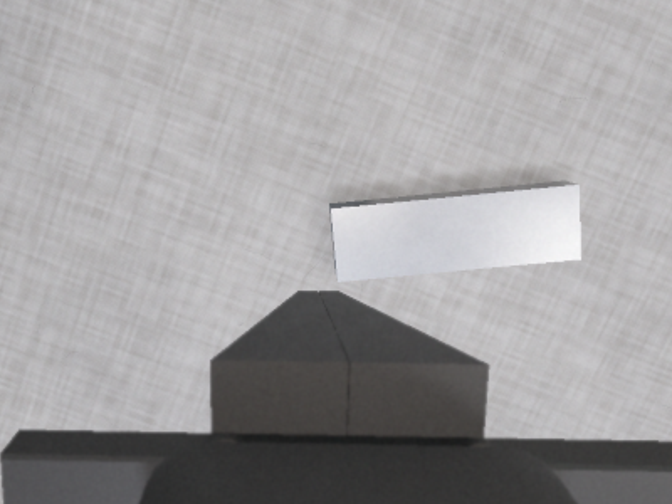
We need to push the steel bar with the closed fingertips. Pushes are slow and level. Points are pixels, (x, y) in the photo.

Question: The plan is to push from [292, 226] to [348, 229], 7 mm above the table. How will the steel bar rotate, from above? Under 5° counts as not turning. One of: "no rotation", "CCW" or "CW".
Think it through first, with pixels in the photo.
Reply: In the photo, it goes mostly right.
The center of mass is at [452, 230].
The push's line passes through the center of mass.
Pushing right, through the center of mass, slides it with almost no turn.
Answer: no rotation
